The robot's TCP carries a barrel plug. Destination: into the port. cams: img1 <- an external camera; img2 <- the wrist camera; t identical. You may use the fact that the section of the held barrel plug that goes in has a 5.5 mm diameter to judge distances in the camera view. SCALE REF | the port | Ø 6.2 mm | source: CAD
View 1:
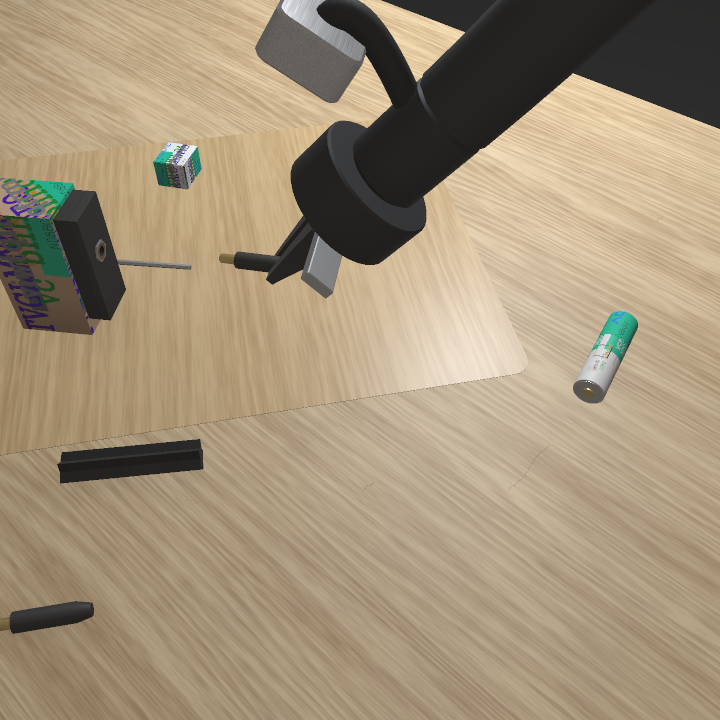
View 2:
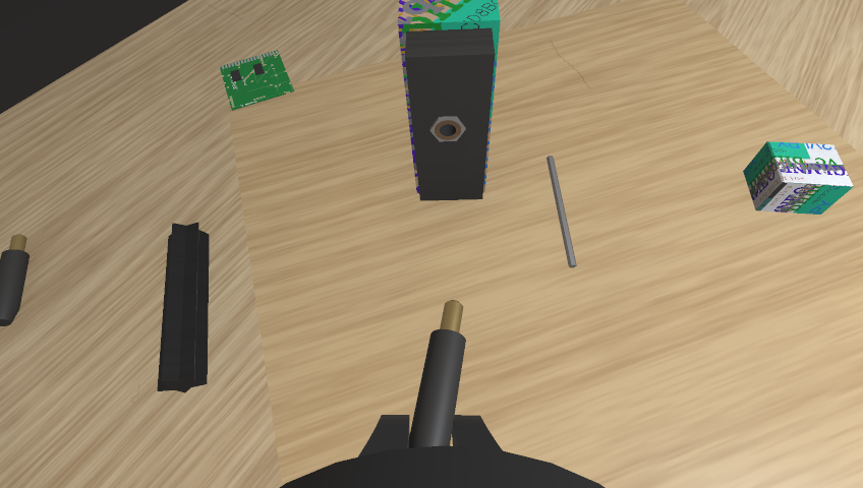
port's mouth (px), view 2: (447, 130)
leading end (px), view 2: (454, 303)
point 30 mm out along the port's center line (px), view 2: (449, 193)
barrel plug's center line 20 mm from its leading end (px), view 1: (251, 261)

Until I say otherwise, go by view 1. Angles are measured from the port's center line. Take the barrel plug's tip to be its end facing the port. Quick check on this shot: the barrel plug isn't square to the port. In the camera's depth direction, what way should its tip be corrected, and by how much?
Toward the camera, 12.0°

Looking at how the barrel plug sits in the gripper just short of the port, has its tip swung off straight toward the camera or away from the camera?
Its tip has swung 12.0° away from the camera.
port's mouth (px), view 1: (101, 250)
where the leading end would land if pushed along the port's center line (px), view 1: (101, 248)

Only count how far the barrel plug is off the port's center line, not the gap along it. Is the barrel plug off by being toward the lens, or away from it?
Toward the lens, 1 mm.

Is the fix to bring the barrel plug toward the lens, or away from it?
Away from the lens, 1 mm.
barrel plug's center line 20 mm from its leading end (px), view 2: (442, 369)
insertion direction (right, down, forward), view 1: [-0.99, -0.09, 0.09]

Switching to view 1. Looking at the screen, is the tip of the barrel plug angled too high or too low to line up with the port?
Too high
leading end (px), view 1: (220, 257)
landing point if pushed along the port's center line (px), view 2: (449, 126)
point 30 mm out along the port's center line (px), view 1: (151, 255)

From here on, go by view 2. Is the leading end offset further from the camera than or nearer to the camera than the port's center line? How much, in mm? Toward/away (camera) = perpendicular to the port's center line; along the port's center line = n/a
2 mm nearer
